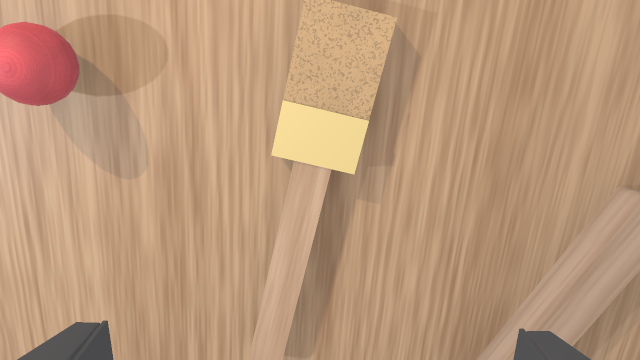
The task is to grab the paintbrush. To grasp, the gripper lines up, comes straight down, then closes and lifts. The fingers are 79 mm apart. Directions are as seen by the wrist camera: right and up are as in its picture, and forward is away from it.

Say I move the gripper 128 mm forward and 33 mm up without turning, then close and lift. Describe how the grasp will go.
It's held firmly, and lifts cleanly.

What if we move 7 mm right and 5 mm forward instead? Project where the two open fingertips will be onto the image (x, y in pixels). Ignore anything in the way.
[158, 346] and [535, 353]
